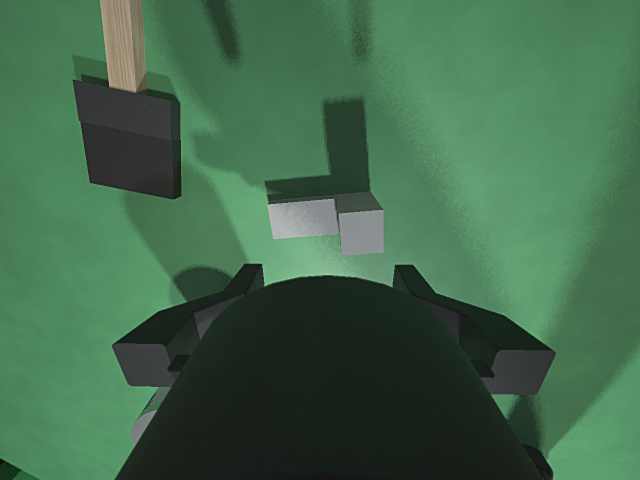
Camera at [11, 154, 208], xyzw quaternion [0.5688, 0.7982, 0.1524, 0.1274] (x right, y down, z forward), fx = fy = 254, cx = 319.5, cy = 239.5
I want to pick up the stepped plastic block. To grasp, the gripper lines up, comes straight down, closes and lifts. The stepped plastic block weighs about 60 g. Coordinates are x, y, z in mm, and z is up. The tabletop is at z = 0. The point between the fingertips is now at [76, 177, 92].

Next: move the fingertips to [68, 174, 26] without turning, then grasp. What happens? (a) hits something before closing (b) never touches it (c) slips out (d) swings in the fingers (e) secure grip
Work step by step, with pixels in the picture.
Open fingertips: [282, 219] and [373, 219]
Their height above the table: 26 mm
Way in: a finger hits the stepped plastic block at [380, 241].
Answer: a

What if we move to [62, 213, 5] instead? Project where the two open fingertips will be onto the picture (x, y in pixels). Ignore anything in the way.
[334, 220] and [416, 220]

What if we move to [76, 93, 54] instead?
[149, 204] and [256, 204]
